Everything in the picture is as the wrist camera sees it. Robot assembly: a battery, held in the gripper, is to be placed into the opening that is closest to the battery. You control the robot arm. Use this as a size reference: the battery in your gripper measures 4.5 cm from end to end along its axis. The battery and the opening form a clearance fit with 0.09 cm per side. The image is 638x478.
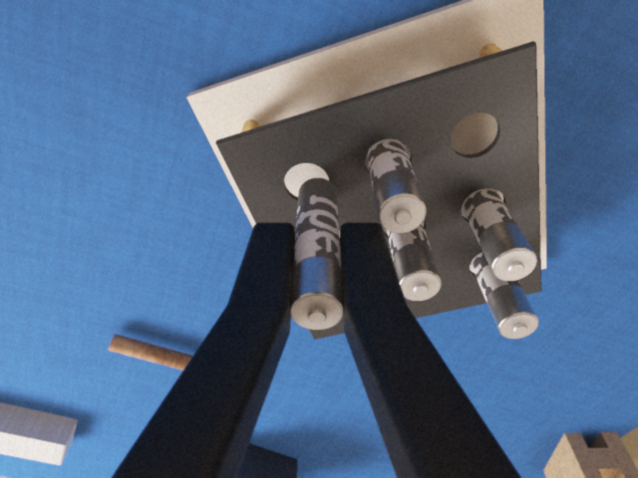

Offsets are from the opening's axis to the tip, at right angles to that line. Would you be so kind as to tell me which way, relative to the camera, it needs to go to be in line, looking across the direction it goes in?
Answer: Toward the camera

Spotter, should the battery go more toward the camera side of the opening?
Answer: Yes

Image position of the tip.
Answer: (317, 193)

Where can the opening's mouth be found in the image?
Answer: (306, 183)

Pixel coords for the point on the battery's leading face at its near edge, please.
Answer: (318, 177)

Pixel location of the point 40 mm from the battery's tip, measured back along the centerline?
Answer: (317, 298)

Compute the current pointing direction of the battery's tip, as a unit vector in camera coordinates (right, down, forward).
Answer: [0.00, -0.61, 0.79]

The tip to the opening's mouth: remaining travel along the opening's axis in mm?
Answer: 2 mm

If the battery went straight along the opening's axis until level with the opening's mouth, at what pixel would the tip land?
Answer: (317, 189)
